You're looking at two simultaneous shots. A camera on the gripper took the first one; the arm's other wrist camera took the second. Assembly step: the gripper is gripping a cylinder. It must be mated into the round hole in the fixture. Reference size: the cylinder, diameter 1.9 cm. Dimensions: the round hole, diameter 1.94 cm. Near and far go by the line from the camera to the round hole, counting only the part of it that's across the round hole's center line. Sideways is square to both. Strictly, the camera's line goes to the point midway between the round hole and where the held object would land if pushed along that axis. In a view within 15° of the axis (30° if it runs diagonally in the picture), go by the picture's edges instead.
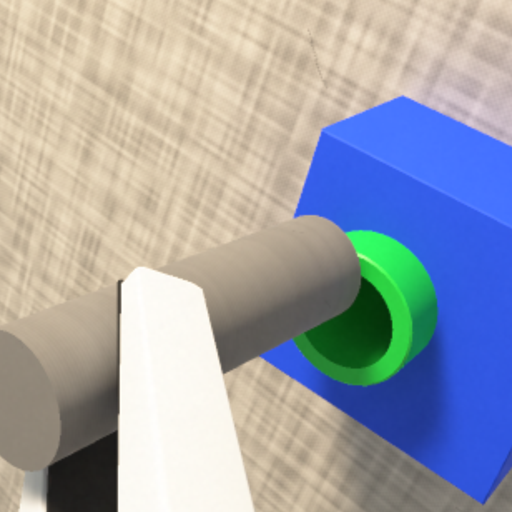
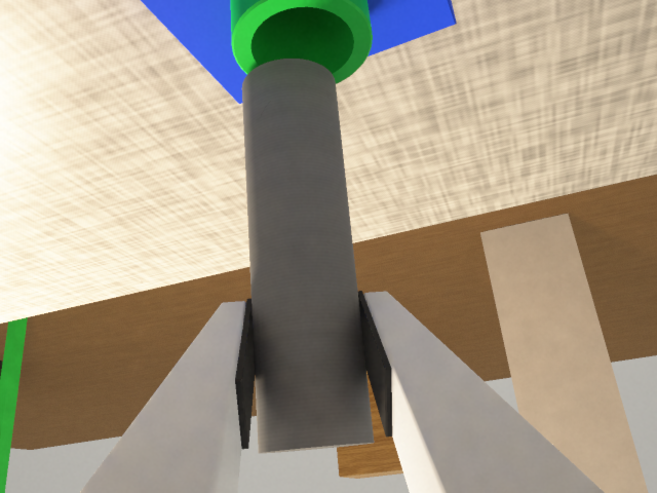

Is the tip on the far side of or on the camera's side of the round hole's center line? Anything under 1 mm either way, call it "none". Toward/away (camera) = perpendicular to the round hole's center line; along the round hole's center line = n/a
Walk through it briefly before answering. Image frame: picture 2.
Picture 2: tip at (289, 88), round hole at (302, 47)
Picture 1: tip at (315, 266), round hole at (343, 318)
Let g be the gap along the axis, d the offset away from picture 2's camera, and s the offset to the right in picture 2
s ≈ -3.3 mm
In picture 2 it looks 7.6 mm out along the axis: 0.73 g + 0.68 d + 0.01 s = 7.6
In picture 1 it looks -10.4 mm across the axis (down is positive): -1.0 d + 0.07 s = -10.4
Solving: g = 1.0 mm, d = 10.2 mm
So: Far side
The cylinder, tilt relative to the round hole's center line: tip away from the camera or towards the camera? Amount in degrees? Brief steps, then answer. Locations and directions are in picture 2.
If it were straight, the cylinder would be seen about 50° from end-on
It's seen about 55° from end-on
Its rear end leans 55 - 50 = 5° away from the camera, so its tip points towards the camera
So: Towards, 5 degrees
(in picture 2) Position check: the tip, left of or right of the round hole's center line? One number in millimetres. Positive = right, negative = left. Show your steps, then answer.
Tip at (289, 88), round hole at (302, 47)
Gap along the axis ≈ 1.0 mm
Pushed straight in, it lands at (288, 84)
Its miss has a component of 17.0 px left
Scale that way ≈ 5.09 px/mm
Offset = 17.0 / 5.09 = 3.3 mm
So: -3.3
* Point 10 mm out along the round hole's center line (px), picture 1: (315, 338)
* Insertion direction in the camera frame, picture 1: [0.60, -0.27, 0.75]
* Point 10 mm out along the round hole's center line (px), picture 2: (306, 89)
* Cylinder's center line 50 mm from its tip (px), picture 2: (307, 330)
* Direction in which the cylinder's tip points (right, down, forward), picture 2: [-0.09, -0.94, 0.33]
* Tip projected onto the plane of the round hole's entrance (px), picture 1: (318, 264)
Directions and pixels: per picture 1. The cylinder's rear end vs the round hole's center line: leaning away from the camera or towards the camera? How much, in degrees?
Away, 1 degree
